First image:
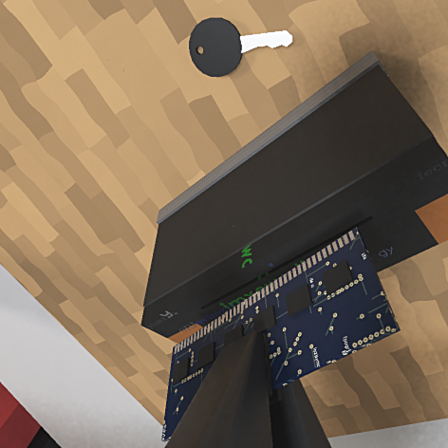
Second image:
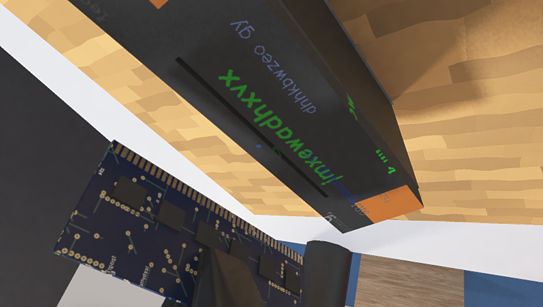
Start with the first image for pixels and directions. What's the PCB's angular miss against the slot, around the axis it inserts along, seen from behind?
5 degrees counterclockwise
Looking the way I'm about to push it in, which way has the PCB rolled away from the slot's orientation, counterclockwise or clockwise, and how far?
Counterclockwise, 5°.
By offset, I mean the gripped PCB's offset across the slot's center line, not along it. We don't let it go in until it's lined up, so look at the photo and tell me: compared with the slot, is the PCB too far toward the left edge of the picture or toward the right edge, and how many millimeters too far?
Toward the left edge, 10.3 mm
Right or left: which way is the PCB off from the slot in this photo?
It's off to the left.
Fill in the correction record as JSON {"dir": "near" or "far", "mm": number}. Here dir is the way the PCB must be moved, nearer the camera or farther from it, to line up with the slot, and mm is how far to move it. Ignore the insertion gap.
{"dir": "far", "mm": 14.5}
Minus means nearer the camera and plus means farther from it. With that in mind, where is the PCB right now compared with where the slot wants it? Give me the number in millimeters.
-14.5 mm
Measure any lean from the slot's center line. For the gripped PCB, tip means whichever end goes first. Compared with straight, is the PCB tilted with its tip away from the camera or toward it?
It's tilted with its tip away from the camera.
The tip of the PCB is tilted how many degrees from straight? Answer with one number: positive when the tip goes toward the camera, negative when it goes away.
-3°
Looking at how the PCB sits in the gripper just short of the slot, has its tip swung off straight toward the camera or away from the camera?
Its tip has swung 3° away from the camera.
